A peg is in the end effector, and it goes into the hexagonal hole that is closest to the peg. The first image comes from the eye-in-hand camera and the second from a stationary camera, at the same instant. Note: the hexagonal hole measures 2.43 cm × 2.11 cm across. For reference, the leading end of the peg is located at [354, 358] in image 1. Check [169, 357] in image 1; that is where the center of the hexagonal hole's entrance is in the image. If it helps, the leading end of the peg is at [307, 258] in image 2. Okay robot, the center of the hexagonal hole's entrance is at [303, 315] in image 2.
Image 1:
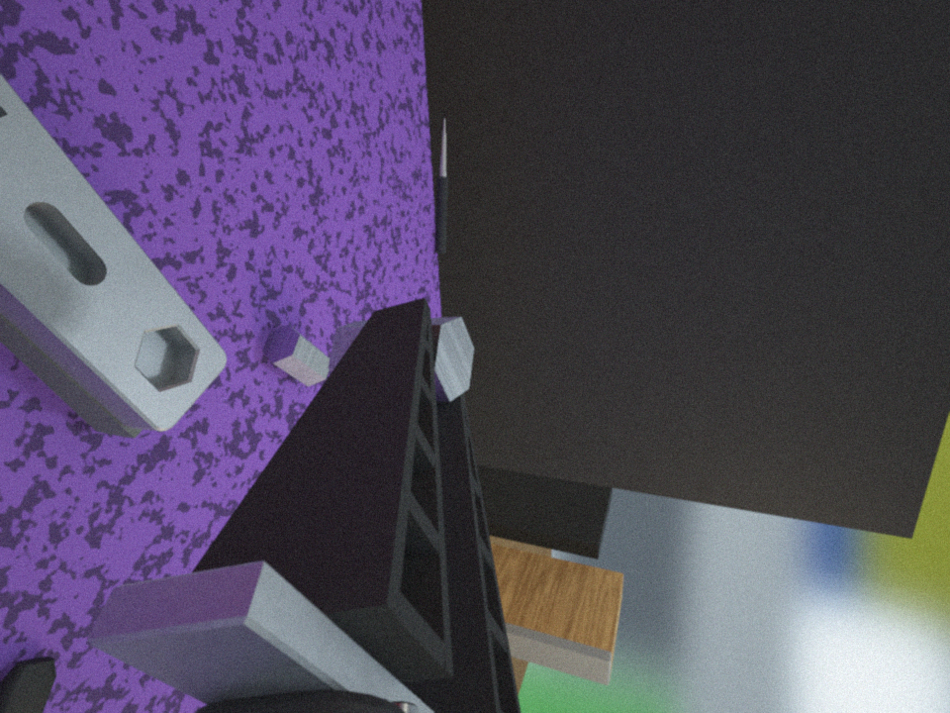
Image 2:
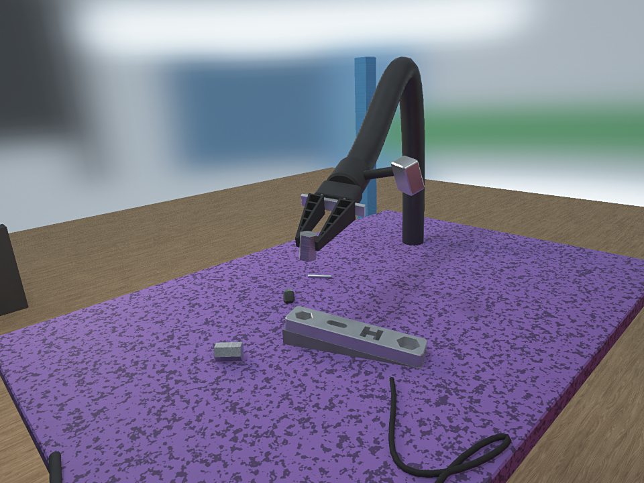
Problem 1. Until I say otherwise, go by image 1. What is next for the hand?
It's lined up and straight, so guide it straight in.
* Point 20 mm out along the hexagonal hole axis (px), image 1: [206, 357]
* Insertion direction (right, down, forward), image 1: [-0.90, 0.00, 0.43]
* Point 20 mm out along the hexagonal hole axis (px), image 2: [304, 302]
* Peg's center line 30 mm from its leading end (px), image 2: [308, 236]
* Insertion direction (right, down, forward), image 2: [-0.07, 0.93, 0.36]
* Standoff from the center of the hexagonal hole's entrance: 85 mm
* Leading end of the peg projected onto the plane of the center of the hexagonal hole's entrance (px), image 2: [303, 315]
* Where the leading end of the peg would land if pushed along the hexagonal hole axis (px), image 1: [168, 357]
